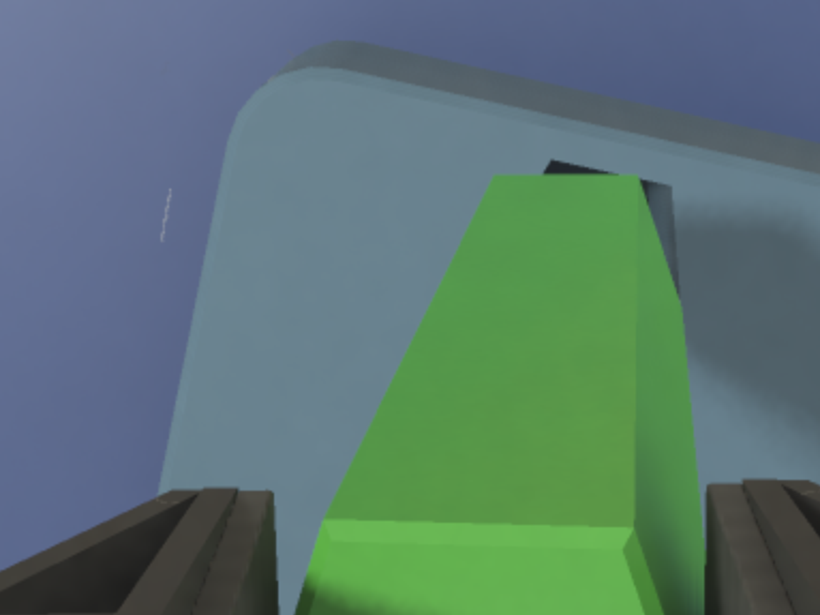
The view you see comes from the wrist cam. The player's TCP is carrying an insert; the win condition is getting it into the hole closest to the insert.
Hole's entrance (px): [591, 254]
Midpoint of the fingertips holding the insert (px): [491, 591]
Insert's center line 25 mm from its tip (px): [551, 346]
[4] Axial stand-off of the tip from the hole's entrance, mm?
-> Can't tell exactly when looking along the axis: about 27 to 46 mm. A look from the side would settle it.
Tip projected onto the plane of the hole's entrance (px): [549, 200]
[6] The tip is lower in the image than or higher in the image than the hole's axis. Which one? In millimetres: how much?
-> 7 mm higher
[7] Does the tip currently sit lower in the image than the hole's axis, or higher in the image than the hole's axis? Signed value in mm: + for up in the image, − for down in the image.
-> 7
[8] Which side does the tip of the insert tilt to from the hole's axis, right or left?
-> Right
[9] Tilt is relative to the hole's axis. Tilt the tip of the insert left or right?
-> Left
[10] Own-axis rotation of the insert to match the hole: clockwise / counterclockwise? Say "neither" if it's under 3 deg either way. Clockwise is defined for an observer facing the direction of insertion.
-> Clockwise
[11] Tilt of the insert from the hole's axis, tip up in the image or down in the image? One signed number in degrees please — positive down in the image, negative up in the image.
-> -1
